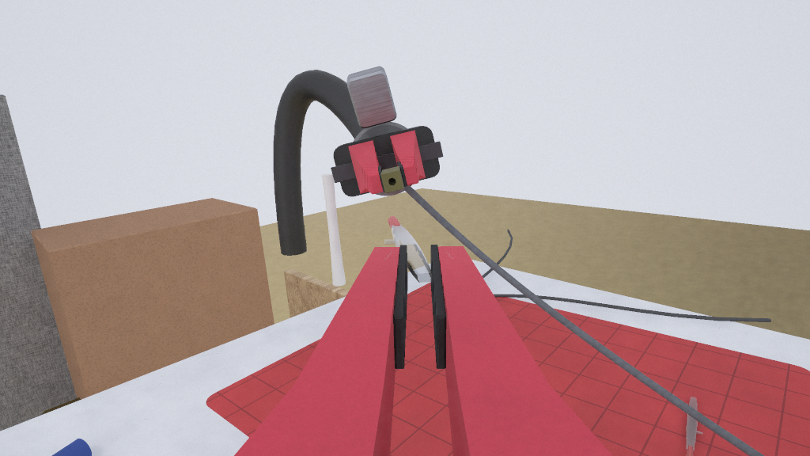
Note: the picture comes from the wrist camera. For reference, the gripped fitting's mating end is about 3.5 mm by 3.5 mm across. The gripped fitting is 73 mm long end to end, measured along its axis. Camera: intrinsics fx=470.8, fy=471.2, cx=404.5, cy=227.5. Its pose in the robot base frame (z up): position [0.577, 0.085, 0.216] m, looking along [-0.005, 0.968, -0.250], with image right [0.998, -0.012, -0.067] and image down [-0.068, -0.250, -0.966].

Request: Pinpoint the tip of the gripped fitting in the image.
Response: x=392, y=220
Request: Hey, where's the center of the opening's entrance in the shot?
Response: x=392, y=181
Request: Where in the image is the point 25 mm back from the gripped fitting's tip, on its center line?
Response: x=400, y=234
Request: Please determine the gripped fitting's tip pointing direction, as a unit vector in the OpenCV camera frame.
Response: [-0.13, -0.21, 0.97]
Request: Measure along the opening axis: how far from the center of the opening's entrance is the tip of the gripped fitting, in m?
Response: Hard to tell when looking along the axis: roughly 0.054 to 0.081 m. A side view would settle it.
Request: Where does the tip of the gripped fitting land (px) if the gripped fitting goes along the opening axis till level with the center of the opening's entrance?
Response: x=394, y=193
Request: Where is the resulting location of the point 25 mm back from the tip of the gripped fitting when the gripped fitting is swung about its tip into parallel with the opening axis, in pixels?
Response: x=391, y=236
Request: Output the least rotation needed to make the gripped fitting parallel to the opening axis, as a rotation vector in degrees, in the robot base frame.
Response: [1, 0, -7]
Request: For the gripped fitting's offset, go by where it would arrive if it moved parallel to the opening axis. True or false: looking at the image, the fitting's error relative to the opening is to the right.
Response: True
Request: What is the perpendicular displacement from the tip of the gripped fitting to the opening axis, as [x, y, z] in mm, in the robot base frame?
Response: [-0.8, 0.2, 6.2]
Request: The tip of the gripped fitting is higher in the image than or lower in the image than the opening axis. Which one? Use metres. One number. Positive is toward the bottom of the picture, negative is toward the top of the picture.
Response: 0.006
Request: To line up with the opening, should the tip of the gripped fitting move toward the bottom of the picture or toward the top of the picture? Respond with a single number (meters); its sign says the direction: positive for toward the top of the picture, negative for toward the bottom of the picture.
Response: 0.006
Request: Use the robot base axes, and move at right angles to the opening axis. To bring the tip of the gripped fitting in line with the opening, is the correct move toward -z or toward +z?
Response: +z
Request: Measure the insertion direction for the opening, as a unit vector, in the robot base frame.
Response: [0.00, 1.00, -0.02]
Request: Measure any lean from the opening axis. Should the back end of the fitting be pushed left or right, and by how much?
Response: Left, 7°
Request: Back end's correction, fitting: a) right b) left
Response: b
